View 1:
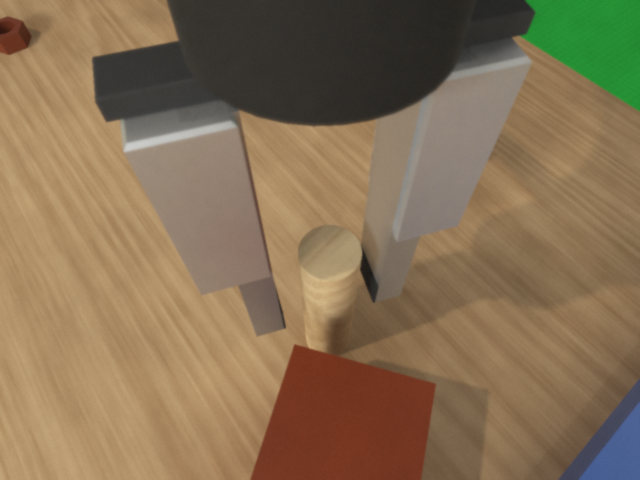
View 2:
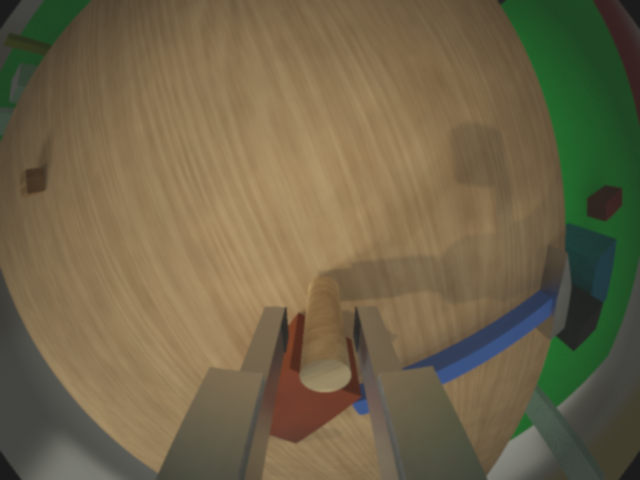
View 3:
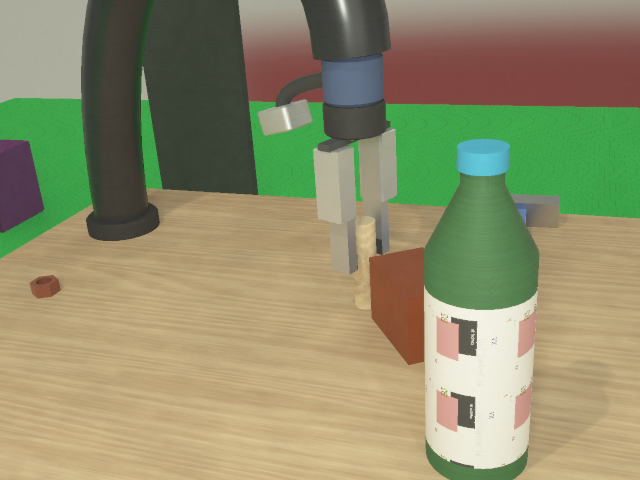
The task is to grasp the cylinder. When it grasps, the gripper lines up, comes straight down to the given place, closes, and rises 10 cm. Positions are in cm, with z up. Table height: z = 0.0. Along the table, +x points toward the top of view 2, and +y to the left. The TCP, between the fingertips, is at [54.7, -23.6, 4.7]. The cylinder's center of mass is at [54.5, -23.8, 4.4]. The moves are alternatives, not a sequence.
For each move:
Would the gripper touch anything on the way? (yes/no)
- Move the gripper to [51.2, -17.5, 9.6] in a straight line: yes
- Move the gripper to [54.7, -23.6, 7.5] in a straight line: no
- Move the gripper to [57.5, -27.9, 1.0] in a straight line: yes
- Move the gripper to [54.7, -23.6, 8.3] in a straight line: no
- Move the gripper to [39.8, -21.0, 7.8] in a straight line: yes
